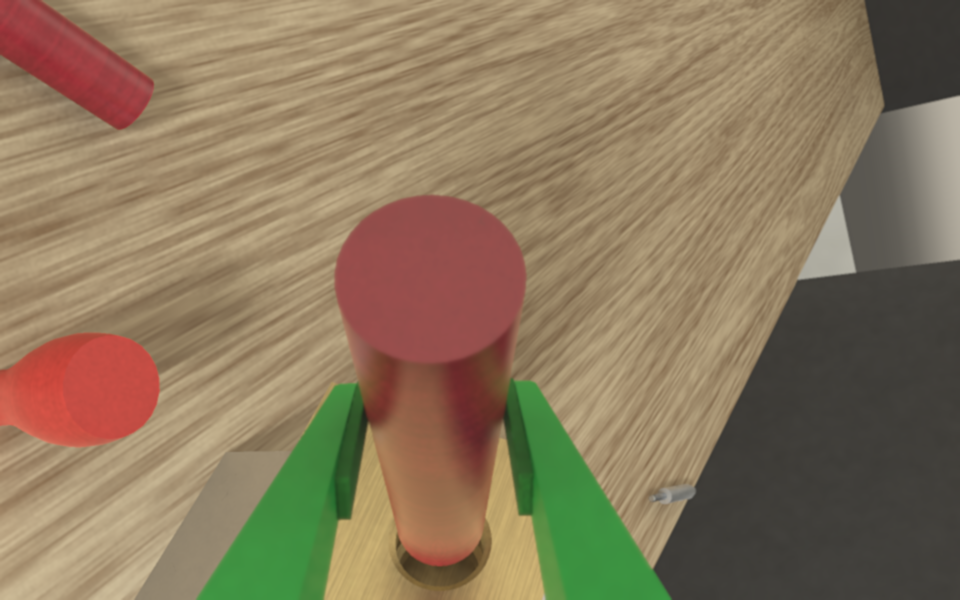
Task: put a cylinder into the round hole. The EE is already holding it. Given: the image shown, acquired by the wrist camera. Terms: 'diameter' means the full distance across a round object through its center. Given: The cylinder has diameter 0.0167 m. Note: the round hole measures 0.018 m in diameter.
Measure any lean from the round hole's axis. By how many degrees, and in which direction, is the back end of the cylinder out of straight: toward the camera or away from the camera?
12.1°, toward the camera
